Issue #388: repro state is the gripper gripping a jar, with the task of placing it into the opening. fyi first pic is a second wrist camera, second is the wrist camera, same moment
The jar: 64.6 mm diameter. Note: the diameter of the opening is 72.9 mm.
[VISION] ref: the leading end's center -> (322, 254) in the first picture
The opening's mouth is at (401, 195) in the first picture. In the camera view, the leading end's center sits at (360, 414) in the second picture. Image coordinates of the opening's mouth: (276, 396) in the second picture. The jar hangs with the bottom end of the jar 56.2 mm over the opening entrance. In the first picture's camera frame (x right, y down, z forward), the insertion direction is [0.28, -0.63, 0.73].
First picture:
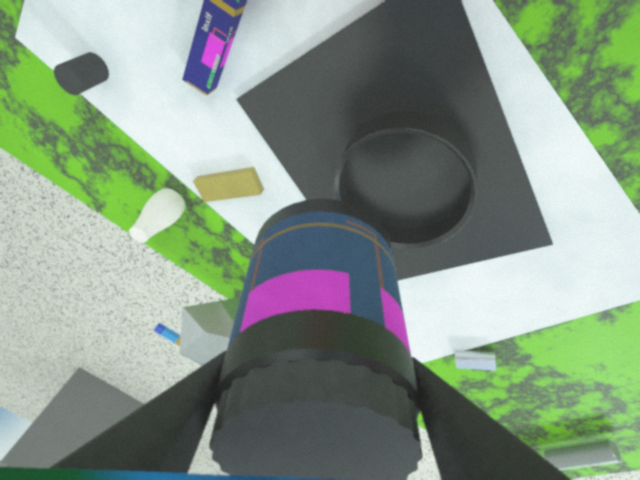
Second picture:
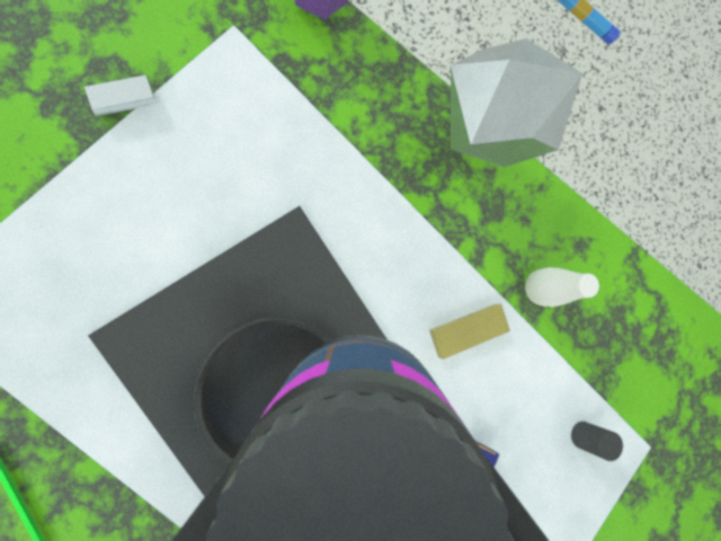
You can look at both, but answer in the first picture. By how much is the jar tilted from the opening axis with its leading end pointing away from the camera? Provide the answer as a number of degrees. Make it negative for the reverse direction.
6
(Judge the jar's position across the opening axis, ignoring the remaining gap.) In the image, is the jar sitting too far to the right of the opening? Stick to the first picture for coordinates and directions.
No
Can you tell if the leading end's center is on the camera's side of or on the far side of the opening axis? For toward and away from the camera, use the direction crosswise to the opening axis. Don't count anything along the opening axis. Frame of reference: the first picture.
far side
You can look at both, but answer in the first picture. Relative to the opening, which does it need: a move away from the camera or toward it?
toward
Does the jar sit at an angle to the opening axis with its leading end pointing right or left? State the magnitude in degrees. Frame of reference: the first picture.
left, 14°
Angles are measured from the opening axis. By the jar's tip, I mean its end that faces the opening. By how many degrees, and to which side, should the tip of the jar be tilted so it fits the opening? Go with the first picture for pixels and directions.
14° to the right
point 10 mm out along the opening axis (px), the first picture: (398, 205)
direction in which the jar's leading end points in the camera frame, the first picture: [0.03, -0.61, 0.79]
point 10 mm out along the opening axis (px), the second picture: (277, 400)
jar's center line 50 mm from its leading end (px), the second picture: (360, 468)
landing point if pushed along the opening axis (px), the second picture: (333, 387)
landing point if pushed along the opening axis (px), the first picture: (349, 191)
